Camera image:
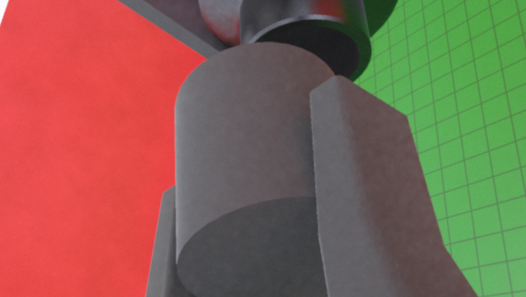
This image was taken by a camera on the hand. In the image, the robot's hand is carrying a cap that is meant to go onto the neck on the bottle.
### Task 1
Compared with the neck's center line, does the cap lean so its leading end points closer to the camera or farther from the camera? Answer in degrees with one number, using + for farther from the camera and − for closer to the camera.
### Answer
+13

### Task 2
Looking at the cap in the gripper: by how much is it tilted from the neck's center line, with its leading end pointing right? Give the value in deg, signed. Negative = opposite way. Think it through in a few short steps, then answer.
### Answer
Leading end at (258, 110)
20 mm back along its center line: (276, 210)
If it were straight, that would be at (265, 227)
The difference has a component of 13.3 px right
At about 7.2 px/mm, that's 13.3 / 7.2 = 1.8 mm
Its tail end leans asin(1.8 / 20) = 5° that way, so its leading end points left
Answer: -5

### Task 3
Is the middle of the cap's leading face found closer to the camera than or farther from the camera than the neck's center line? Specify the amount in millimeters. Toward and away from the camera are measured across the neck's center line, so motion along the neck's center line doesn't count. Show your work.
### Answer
Leading end at (258, 110), neck at (306, 63)
Gap along the axis ≈ 9.4 mm
Pushed straight on, it lands at (256, 64)
Its miss has a component of 4.2 px closer to the camera
Scale that way ≈ 3.72 px/mm
Offset = 4.2 / 3.72 = 1.1 mm
Answer: 1.1 mm closer
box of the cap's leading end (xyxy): [175, 41, 339, 164]
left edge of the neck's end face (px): (244, 69)
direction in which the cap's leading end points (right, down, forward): [-0.13, -0.75, 0.65]
